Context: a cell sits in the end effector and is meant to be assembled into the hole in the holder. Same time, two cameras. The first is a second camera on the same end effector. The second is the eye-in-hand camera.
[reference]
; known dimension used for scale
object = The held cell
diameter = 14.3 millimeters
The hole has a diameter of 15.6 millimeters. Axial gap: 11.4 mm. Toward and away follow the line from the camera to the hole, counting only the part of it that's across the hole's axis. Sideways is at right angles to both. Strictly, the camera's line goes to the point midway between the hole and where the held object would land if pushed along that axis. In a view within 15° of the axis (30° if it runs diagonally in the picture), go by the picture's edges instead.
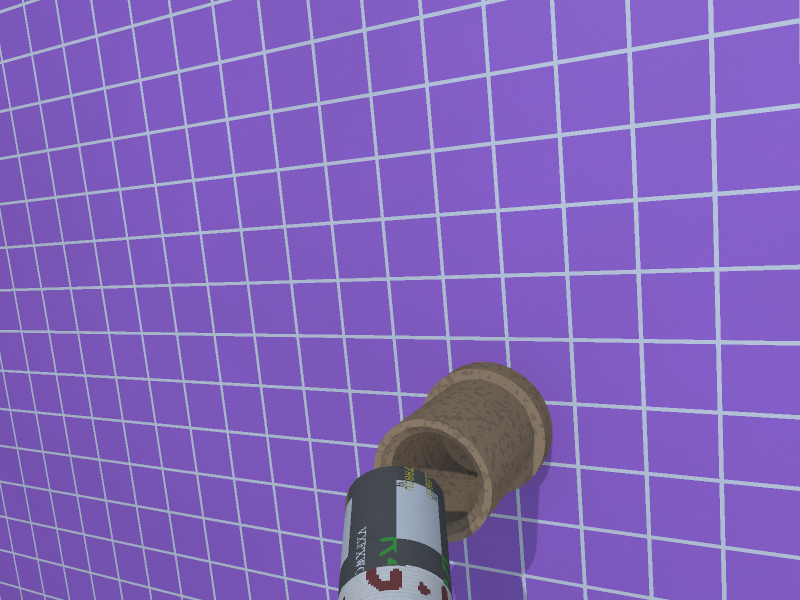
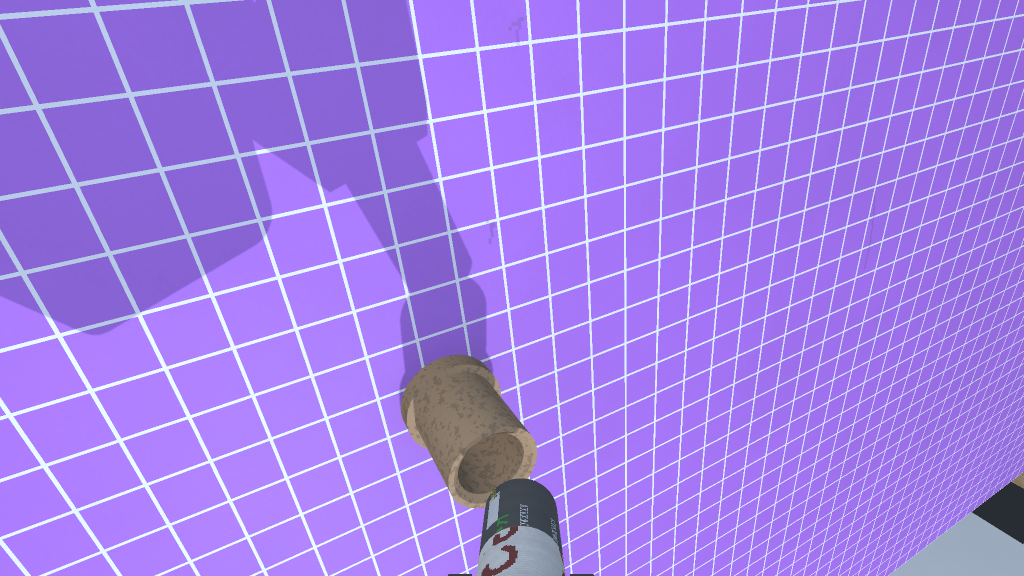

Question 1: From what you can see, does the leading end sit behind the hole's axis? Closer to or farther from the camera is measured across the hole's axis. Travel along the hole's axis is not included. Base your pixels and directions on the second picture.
yes
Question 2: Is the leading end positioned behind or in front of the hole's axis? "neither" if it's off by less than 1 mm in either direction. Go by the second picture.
behind
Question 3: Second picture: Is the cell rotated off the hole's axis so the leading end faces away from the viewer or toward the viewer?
away
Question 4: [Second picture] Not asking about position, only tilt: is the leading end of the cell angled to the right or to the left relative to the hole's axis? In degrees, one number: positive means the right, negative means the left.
16
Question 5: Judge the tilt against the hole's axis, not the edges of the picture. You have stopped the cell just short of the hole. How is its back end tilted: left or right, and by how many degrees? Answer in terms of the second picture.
Left, 16°
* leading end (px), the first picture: (395, 500)
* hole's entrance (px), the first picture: (430, 481)
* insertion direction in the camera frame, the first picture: [0.46, -0.18, 0.87]
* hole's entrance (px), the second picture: (494, 468)
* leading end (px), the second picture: (521, 511)
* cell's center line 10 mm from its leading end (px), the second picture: (521, 541)
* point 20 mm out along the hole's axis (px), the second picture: (540, 538)
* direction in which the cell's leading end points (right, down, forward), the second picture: [0.00, -0.11, 0.99]
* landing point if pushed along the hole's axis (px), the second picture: (496, 474)
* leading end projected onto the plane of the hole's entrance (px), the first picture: (427, 469)
